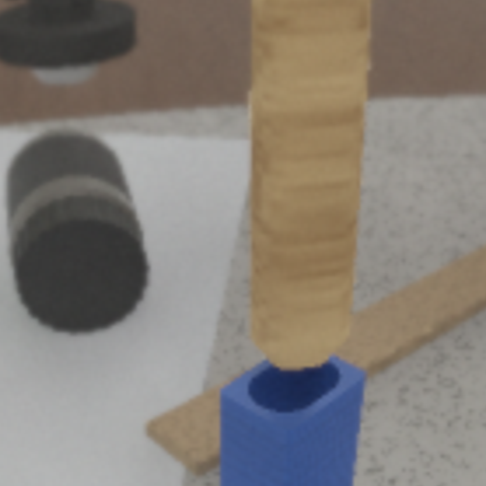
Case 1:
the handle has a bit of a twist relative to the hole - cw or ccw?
cw
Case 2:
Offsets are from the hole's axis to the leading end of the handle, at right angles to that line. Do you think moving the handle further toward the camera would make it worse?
Yes
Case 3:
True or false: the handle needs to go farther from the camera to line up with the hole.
True
